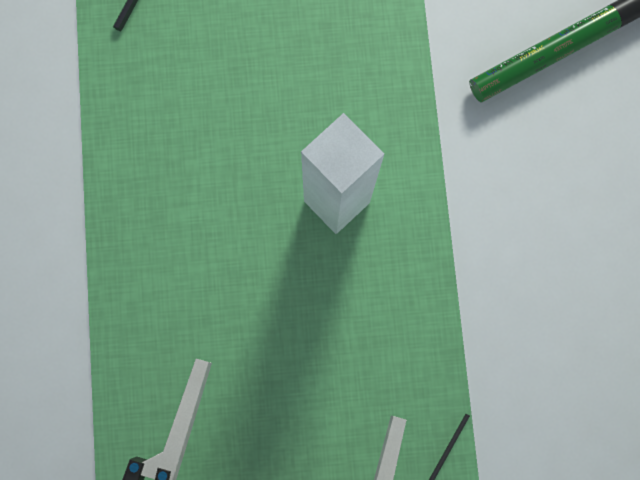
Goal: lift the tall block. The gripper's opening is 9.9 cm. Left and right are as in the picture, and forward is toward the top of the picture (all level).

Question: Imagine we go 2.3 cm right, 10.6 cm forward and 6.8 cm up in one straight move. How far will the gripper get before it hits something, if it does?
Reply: All the way
